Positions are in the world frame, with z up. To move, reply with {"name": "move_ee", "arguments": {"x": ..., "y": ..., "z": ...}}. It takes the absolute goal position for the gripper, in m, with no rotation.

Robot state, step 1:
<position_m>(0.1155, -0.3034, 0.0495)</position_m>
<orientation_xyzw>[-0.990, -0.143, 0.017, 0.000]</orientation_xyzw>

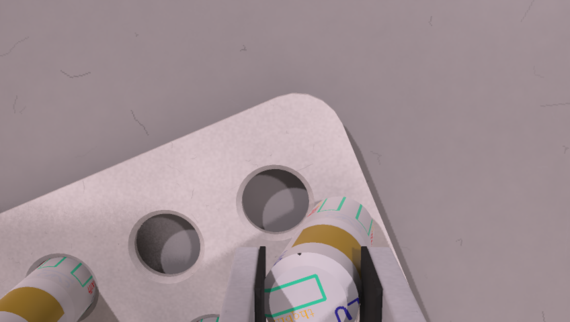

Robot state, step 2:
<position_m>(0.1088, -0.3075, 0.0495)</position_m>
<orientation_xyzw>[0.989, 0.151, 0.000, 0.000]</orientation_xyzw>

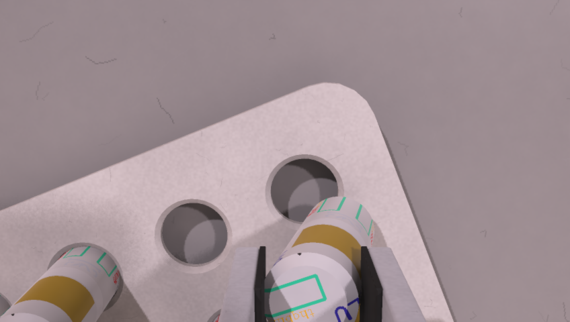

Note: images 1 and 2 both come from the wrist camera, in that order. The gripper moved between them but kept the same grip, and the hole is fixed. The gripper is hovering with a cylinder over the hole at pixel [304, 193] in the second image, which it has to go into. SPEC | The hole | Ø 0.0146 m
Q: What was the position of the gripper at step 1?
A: (0.1155, -0.3034, 0.0495)
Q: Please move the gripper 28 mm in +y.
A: {"name": "move_ee", "arguments": {"x": 0.1088, "y": -0.2795, "z": 0.0495}}
